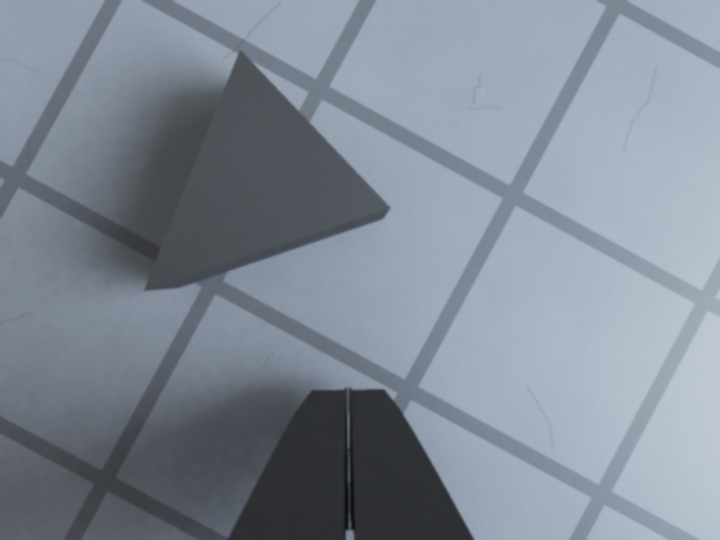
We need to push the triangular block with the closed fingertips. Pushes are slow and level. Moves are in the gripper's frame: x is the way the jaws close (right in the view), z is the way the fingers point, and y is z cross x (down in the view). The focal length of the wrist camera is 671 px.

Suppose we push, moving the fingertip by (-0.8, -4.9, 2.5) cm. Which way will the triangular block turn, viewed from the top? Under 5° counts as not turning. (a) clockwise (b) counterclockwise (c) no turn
b

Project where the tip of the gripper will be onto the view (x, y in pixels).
(304, 156)

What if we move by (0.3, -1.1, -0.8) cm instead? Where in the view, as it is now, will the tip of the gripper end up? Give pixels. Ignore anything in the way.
(366, 406)

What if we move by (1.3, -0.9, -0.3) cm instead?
(414, 393)
